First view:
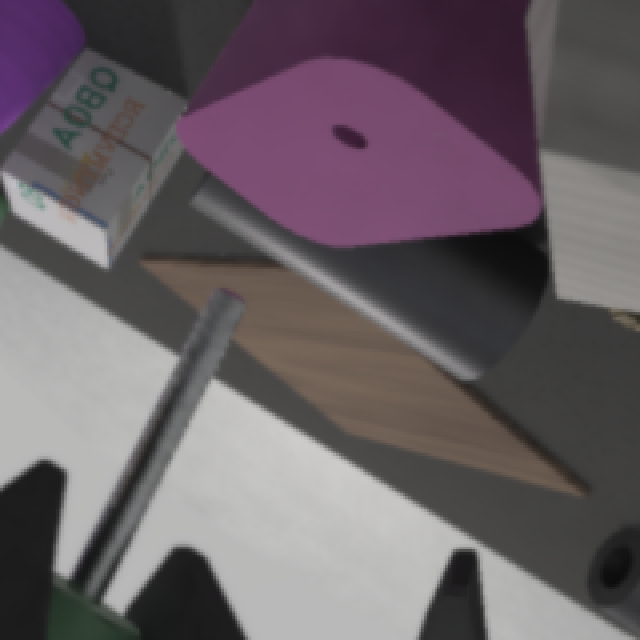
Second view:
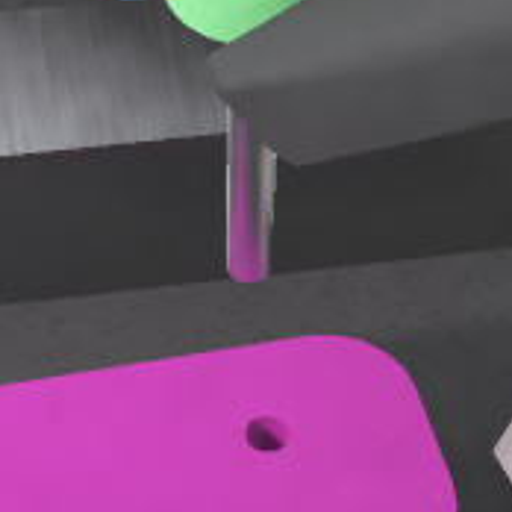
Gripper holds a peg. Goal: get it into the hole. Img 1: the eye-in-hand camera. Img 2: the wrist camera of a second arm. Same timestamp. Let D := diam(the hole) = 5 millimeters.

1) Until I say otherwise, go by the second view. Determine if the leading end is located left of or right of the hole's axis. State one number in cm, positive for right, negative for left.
-0.3
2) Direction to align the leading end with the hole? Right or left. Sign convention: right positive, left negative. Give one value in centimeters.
+0.3
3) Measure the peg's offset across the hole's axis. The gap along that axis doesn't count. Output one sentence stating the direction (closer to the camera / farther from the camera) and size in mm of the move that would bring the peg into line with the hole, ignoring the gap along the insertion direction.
Move it 1 mm closer to the camera.
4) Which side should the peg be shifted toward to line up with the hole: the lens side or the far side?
the lens side
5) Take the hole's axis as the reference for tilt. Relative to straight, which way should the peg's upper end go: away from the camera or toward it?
Its upper end should go away from the camera.
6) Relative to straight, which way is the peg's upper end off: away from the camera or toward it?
Its upper end is off toward the camera.
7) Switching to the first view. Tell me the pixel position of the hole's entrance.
[349, 137]
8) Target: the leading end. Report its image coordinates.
[231, 294]
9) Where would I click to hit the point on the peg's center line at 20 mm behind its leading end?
[156, 446]
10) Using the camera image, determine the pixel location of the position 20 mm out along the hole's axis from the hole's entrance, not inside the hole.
[278, 265]
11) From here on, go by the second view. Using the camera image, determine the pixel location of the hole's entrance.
[267, 433]
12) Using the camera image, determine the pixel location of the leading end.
[248, 268]
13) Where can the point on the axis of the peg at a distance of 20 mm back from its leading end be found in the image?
[252, 132]
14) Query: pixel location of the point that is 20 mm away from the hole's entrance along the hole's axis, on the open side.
[277, 317]
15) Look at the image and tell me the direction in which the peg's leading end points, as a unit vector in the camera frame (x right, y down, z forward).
[0.04, 0.54, 0.84]
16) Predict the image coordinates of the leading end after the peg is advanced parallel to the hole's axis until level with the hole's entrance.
[239, 422]
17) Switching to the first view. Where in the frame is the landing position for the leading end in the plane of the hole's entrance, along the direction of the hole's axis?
[325, 130]
